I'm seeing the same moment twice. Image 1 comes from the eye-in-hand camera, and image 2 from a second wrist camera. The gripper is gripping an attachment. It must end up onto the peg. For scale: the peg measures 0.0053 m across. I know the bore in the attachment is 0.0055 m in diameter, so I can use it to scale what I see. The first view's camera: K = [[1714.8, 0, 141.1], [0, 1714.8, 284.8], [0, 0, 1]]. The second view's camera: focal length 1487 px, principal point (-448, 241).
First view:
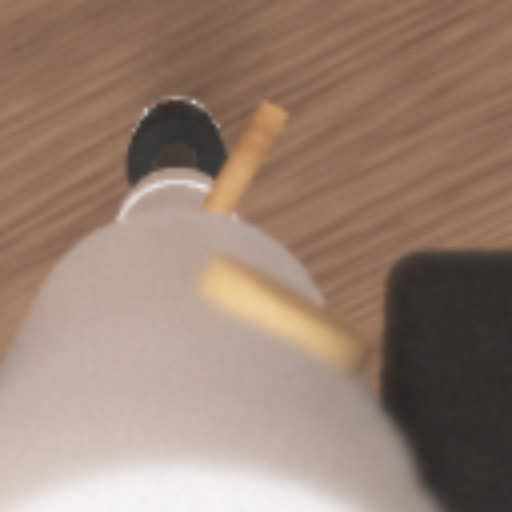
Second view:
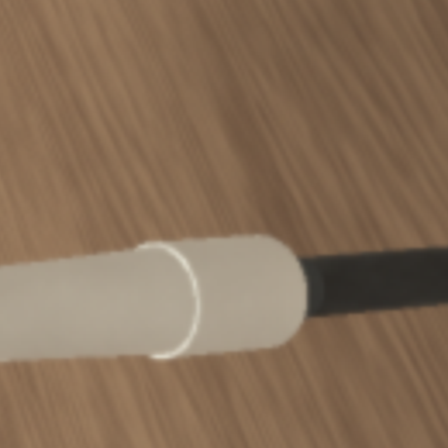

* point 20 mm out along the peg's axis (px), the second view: (108, 304)
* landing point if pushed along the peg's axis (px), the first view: (177, 221)
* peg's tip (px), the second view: (298, 288)
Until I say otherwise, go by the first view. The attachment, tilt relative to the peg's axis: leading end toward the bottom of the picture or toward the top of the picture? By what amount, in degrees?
0.0°
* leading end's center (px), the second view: (263, 291)
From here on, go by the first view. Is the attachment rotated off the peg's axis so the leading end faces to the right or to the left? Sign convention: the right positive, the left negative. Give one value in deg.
0.0
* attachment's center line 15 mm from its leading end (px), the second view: (120, 303)
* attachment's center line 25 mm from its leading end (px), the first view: (177, 270)
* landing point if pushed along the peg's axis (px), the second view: (298, 288)
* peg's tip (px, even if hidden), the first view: (177, 221)
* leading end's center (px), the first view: (177, 227)
